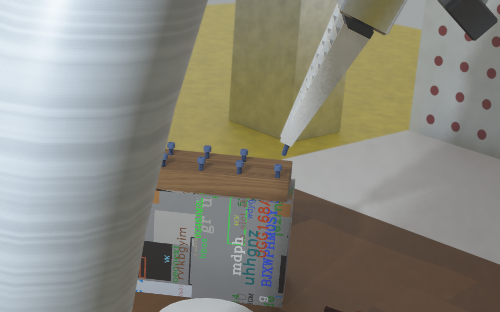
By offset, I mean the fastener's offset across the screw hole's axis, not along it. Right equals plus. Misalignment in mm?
2.2 mm
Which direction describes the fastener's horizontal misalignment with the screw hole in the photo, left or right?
Right
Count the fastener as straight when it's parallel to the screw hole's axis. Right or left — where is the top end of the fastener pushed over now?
It is pushed over to the right.
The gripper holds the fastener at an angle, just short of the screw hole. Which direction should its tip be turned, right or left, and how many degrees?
Right, 12 degrees
